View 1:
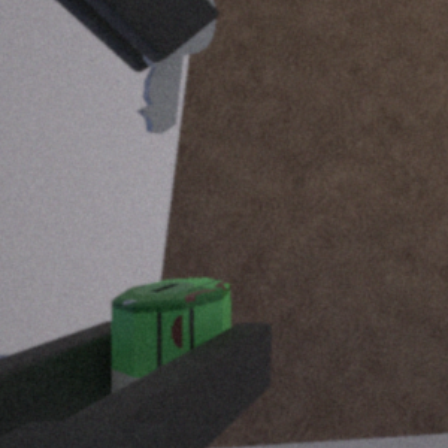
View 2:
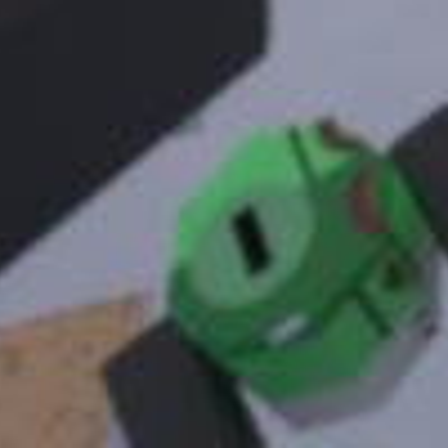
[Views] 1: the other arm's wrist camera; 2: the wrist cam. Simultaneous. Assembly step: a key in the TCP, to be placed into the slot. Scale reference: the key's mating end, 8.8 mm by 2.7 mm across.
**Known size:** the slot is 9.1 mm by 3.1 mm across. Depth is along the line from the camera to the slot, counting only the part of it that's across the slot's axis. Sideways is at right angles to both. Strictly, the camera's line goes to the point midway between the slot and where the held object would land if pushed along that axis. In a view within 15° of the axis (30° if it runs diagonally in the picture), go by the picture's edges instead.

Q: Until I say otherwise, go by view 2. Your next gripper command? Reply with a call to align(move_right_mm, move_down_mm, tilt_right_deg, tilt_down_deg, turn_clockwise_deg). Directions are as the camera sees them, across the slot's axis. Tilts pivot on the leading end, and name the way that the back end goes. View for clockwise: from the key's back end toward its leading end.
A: align(-9.2, -4.5, 2, 6, -21)
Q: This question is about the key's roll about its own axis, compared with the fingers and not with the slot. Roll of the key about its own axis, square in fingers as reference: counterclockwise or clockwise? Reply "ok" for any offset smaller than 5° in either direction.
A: Counterclockwise
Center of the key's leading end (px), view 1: [154, 132]
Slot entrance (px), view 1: [164, 288]
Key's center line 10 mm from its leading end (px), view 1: [159, 95]
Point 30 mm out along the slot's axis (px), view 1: [164, 181]
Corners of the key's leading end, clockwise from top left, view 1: [146, 131], [152, 131], [163, 133], [157, 133]
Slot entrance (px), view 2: [251, 241]
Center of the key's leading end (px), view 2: [191, 123]
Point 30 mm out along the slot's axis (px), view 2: [167, 136]
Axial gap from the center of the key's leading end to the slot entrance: 43 mm
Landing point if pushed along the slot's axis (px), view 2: [311, 279]
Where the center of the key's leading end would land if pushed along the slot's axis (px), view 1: [155, 297]
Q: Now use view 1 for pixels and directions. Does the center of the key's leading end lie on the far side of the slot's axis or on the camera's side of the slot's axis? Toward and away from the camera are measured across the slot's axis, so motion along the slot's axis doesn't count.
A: Camera's side
